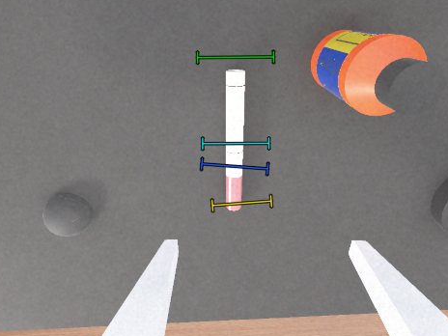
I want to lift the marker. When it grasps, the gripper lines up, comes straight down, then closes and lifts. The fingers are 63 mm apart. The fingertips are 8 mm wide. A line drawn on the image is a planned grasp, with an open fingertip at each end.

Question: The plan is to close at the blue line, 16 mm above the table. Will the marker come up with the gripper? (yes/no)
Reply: no
